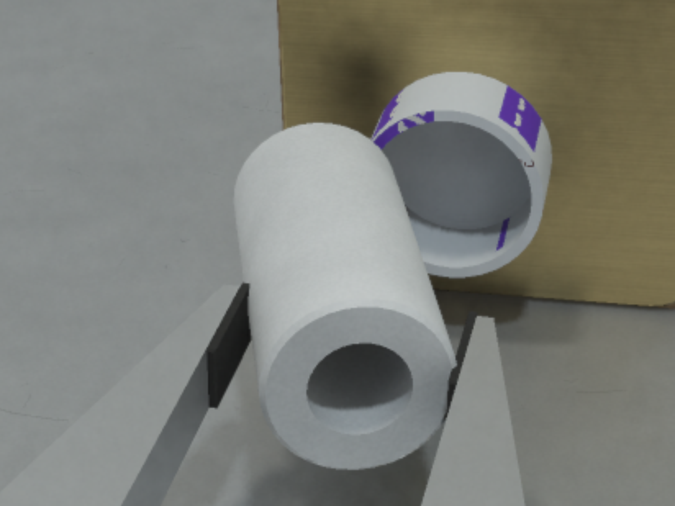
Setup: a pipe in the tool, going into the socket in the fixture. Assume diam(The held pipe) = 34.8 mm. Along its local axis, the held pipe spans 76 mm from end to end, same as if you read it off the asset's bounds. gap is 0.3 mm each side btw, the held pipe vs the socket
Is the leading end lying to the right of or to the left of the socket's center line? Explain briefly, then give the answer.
Leading end at (315, 198), socket at (449, 195)
Gap along the axis ≈ 7.0 mm
Pushed straight in, it lands at (322, 183)
Its miss has a component of 123.0 px to the left
Scale that way ≈ 4.66 px/mm
Offset = 123.0 / 4.66 = 26.4 mm
=> Left
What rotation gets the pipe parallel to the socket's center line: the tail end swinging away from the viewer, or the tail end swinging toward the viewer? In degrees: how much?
8 deg away
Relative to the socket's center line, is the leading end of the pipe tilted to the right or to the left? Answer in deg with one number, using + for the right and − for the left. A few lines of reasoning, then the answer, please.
Leading end at (315, 198)
50 mm back along its center line: (342, 315)
If it were straight, that would be at (259, 321)
The difference has a component of 75.8 px to the right
At about 5.37 px/mm, that's 75.8 / 5.37 = 14.1 mm
Its tail end leans asin(14.1 / 50) = 16° that way, so its leading end points to the left
=> -16
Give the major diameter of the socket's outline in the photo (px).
165
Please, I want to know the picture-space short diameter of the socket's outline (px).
143
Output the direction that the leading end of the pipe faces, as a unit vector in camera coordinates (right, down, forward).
[-0.15, -0.42, 0.89]
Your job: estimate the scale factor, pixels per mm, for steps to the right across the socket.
4.7
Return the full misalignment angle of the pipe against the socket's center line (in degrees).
18
